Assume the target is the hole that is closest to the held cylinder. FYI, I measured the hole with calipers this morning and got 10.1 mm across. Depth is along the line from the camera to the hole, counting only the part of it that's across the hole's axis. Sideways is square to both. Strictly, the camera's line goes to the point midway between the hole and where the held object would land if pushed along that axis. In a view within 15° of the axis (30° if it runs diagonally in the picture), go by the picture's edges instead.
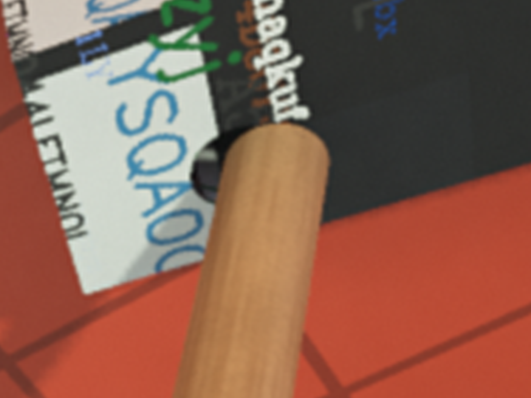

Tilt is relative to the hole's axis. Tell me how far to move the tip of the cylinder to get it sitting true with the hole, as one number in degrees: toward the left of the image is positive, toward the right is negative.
16°
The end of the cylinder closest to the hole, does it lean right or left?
It leans right.
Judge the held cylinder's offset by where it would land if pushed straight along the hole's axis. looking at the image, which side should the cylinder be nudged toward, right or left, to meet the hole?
left
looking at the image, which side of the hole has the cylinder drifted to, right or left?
right
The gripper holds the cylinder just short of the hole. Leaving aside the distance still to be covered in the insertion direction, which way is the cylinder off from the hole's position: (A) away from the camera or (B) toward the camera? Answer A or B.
B
